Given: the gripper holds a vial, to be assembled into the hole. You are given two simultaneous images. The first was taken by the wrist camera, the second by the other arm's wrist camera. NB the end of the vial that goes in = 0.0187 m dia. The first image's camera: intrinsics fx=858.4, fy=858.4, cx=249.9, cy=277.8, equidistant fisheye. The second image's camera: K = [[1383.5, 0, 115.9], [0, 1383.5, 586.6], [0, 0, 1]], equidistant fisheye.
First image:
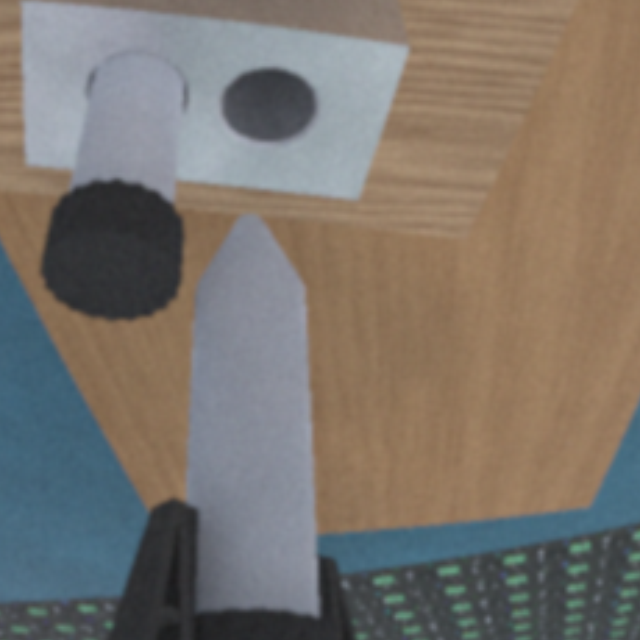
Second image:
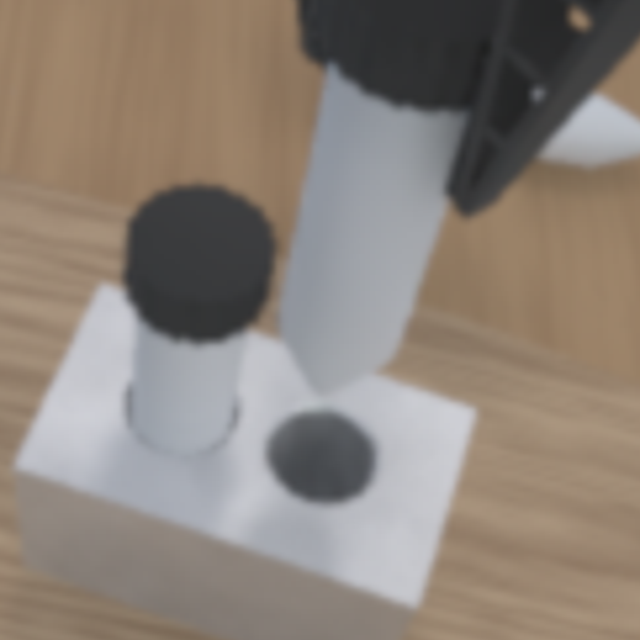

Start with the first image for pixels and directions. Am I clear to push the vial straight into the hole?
No. Move the vial 3.9 mm right and 4.0 mm towards the camera. Then push it straight in.
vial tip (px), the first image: (250,222)
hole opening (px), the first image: (268,108)
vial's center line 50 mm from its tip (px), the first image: (250,467)
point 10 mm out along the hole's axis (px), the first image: (269,140)
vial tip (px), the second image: (322,384)
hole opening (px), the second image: (322,453)
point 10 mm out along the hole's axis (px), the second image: (331,425)
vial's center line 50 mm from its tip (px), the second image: (378,182)
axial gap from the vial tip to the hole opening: 28.3 mm
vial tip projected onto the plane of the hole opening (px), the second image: (298,468)
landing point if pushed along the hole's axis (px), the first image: (250,123)
